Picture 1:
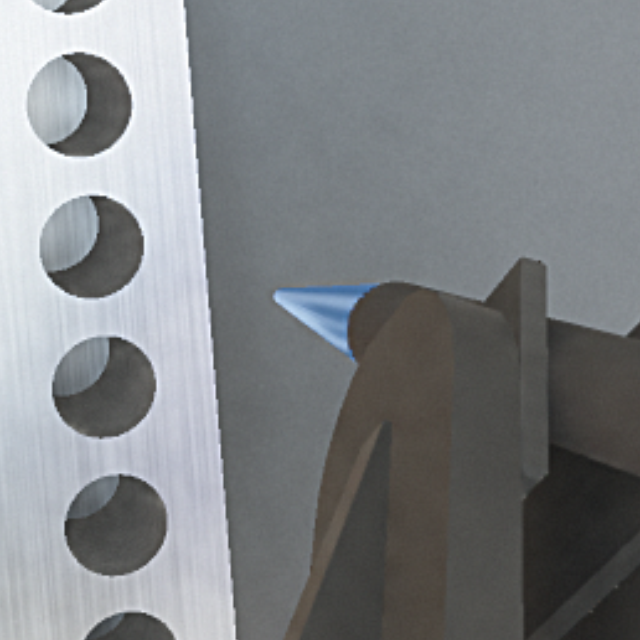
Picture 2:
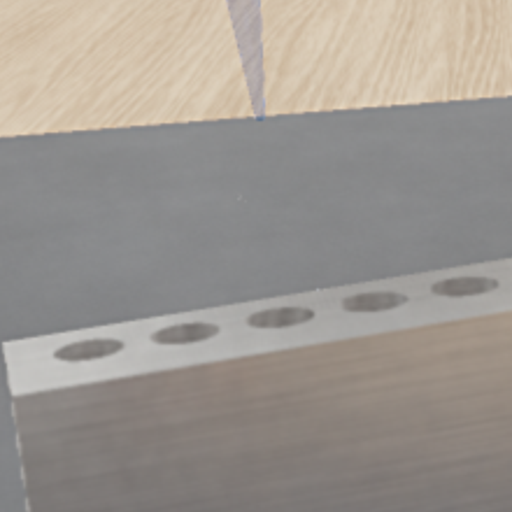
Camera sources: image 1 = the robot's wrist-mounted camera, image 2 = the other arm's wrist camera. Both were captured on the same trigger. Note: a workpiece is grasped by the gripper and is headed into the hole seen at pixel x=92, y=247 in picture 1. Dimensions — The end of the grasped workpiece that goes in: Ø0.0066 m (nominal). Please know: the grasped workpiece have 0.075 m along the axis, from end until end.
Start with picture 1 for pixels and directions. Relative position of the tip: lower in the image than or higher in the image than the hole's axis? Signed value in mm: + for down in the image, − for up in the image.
+2

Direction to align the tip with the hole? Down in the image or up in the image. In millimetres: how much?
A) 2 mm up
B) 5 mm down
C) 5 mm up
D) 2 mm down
A

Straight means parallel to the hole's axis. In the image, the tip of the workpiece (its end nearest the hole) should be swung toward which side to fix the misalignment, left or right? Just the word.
right

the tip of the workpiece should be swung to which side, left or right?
right

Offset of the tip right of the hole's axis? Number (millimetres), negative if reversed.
+11

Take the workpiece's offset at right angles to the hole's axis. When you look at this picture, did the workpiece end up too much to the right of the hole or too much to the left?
right

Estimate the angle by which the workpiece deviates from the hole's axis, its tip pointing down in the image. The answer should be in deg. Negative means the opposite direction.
+1
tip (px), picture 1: (282, 296)
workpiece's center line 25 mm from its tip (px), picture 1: (386, 328)
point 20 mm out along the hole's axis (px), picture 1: (131, 268)
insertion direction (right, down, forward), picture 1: [-0.34, -0.07, 0.94]
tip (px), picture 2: (260, 120)
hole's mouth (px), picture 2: (279, 317)
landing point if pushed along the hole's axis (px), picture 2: (282, 293)
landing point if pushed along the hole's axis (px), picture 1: (217, 267)

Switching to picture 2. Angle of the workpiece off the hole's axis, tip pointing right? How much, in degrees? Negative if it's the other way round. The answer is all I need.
+1

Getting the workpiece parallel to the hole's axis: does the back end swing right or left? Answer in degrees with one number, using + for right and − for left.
+1
